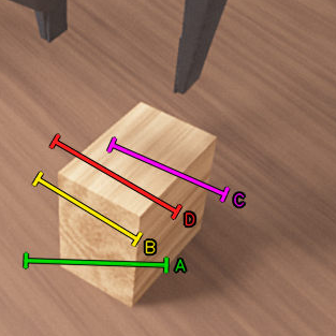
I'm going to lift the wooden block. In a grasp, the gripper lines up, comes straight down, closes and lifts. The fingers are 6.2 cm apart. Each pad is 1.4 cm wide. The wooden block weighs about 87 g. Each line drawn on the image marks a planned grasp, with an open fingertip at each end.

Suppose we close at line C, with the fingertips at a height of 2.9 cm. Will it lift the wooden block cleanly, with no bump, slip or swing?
Yes
